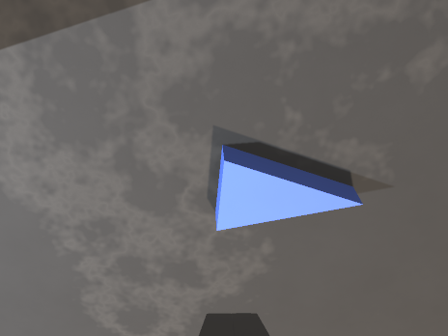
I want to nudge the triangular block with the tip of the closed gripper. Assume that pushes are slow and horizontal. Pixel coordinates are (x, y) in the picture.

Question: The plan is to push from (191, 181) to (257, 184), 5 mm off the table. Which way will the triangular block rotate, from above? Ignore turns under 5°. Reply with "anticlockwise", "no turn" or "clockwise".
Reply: no turn

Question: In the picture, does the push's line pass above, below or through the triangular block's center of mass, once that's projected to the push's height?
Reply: Through it

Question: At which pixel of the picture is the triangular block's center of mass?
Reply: (265, 190)

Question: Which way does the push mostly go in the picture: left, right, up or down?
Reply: right
